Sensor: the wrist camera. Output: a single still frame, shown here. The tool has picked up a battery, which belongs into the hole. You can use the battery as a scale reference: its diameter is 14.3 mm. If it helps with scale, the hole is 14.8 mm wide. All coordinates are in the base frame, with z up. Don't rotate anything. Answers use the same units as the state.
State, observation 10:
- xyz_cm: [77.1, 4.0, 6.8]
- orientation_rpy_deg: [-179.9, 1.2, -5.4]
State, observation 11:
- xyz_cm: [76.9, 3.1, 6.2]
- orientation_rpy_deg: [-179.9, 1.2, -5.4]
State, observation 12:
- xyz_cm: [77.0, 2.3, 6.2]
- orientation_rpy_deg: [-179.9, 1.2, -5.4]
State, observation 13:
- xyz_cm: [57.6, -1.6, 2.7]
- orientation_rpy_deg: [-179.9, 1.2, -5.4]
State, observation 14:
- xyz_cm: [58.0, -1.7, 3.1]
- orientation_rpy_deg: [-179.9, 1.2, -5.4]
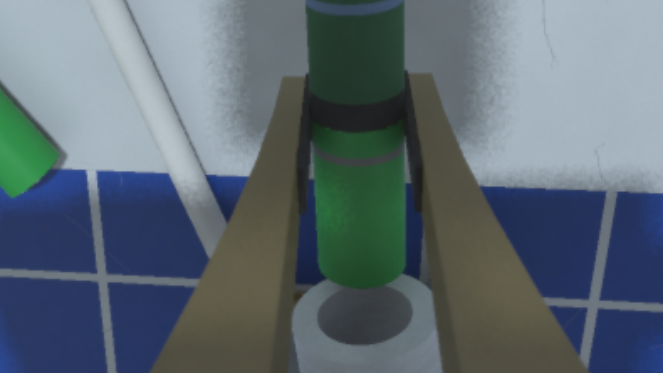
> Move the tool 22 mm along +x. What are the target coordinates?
[60.2, -1.7, 3.1]
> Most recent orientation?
[-179.9, 1.2, -5.4]
